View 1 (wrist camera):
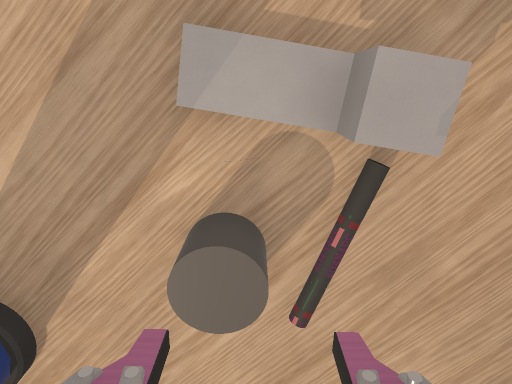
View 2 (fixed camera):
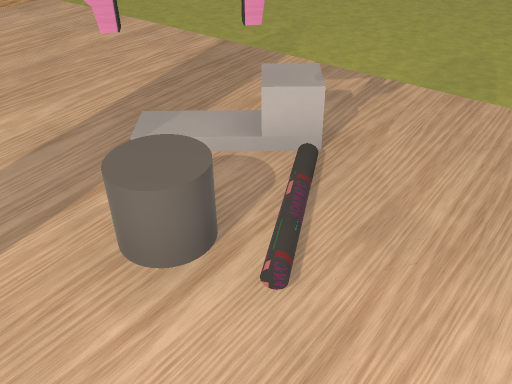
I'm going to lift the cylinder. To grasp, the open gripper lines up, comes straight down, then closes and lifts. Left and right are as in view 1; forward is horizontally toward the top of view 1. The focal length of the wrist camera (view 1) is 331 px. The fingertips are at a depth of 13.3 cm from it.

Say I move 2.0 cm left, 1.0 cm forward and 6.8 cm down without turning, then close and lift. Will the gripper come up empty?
Yes.

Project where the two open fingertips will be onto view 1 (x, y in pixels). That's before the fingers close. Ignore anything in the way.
(163, 240) and (275, 242)

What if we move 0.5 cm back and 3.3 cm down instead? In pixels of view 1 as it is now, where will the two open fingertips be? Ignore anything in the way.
(186, 299) and (317, 301)

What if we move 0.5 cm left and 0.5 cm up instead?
(154, 347) and (323, 350)

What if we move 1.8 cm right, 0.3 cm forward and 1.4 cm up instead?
(208, 360) and (392, 363)

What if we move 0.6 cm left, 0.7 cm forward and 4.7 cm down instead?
(179, 263) and (303, 265)

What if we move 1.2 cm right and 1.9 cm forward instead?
(195, 298) and (366, 301)

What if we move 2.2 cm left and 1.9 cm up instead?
(91, 377) and (280, 380)
